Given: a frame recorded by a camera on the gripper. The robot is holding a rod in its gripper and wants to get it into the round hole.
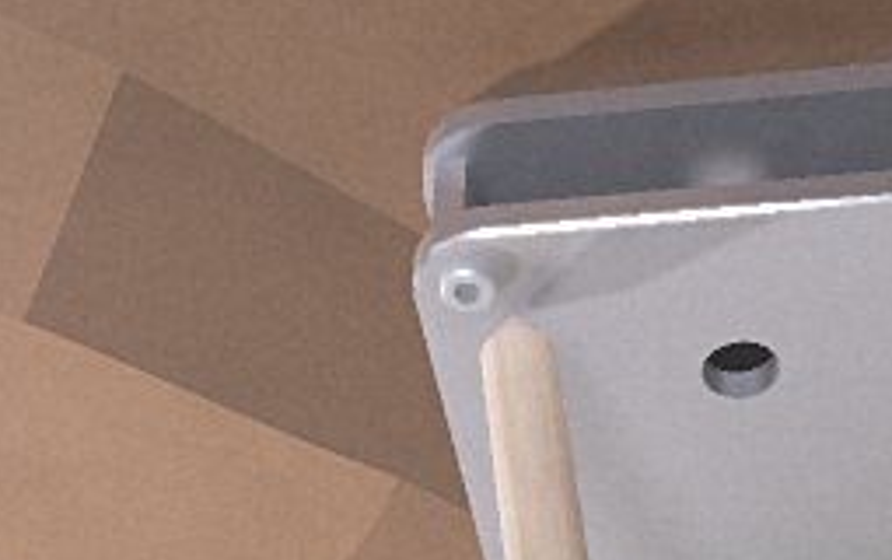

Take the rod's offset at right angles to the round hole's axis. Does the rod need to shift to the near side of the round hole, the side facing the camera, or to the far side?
far
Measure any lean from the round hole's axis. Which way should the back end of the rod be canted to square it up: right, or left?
It should be canted left.
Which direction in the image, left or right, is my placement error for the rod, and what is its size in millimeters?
Left, 22 mm
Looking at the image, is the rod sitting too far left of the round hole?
Yes
